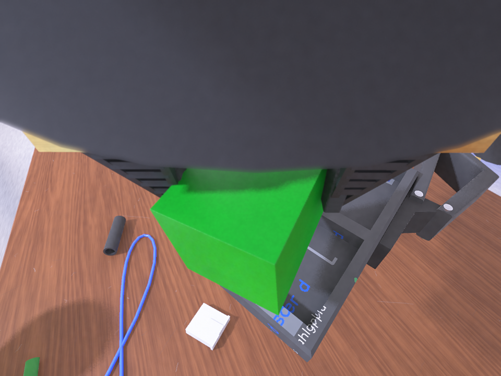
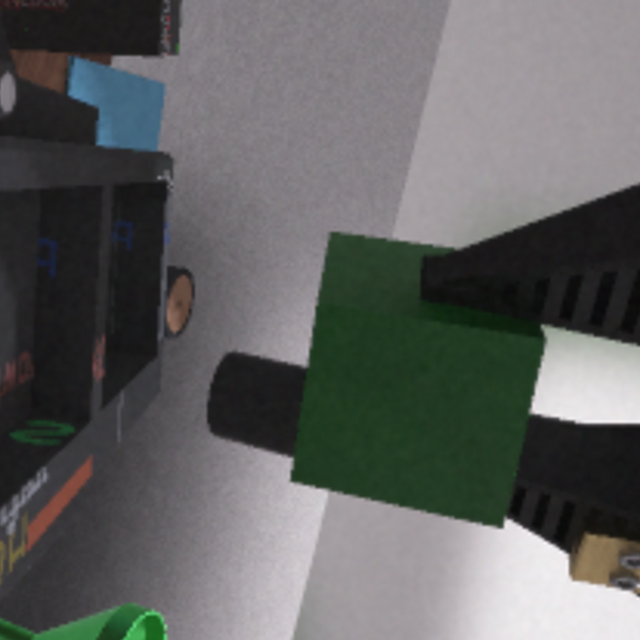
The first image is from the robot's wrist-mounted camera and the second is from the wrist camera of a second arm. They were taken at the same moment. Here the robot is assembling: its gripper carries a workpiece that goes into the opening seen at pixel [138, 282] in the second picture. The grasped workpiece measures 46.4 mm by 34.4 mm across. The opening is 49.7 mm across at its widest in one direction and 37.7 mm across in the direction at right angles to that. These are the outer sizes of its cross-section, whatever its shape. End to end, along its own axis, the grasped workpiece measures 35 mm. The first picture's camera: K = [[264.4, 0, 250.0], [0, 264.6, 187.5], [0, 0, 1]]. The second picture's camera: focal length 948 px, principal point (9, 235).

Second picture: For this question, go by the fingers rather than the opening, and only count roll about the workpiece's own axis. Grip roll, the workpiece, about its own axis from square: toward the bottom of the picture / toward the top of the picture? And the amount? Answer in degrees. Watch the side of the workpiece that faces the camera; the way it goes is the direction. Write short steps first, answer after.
Across its leading end, its midline runs from (299, 424) to (324, 262)
Square in the fingers, that would run from (303, 399) to (320, 284)
So it's rolled about 27° toward the top of the picture
So: up, 27°

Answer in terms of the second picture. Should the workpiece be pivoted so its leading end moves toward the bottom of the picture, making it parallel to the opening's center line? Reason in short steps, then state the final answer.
Leading end at (311, 345)
30 mm back along its center line: (479, 375)
If it were straight, that would be at (481, 363)
The difference has a component of 11.8 px toward the bottom of the picture
At about 5.42 px/mm, that's 11.8 / 5.42 = 2.2 mm
Its tail end leans asin(2.2 / 30) = 4° that way, so its leading end points toward the top of the picture
So: yes

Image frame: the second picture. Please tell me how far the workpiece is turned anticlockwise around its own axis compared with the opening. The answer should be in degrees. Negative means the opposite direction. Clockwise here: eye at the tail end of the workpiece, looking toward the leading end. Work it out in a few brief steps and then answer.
Across its leading end, its midline runs from (299, 424) to (324, 262)
Matched to the opening, that would run from (298, 430) to (324, 259)
So it's rolled about 12° anticlockwise
So: +12

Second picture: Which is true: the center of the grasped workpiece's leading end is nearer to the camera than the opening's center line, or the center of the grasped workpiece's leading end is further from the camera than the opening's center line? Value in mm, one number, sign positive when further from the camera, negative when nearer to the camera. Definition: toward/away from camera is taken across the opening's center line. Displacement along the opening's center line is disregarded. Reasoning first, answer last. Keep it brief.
The second picture: leading end at (311, 345), opening at (138, 282)
The first picture: leading end at (261, 233), opening at (303, 255)
Let g be the gap along the axis, d the offset away from the second picture's camera, and s the offset downward in the second picture
s ≈ 8.9 mm
In the second picture it looks 34.5 mm out along the axis: 0.98 g + 0.2 d = 34.5
In the first picture it looks 2.8 mm out along the axis: 0.43 g - 0.8 d + 0.42 s = 2.8
Solving: g = 31.5 mm, d = 18.1 mm
So: +18.1

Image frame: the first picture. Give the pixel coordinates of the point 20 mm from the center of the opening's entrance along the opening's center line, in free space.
(308, 234)

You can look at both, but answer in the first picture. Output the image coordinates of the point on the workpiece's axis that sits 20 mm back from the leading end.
(257, 200)

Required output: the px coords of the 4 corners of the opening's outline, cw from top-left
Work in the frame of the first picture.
(298, 201), (364, 240), (309, 327), (239, 270)

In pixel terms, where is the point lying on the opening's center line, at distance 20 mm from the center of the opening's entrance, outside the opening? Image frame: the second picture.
(246, 291)

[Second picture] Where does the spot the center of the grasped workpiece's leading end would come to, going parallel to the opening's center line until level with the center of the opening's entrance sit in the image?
(151, 329)

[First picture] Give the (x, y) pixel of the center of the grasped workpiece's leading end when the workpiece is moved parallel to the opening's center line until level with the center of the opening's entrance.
(262, 266)

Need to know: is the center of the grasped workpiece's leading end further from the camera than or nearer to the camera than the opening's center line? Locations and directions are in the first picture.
nearer
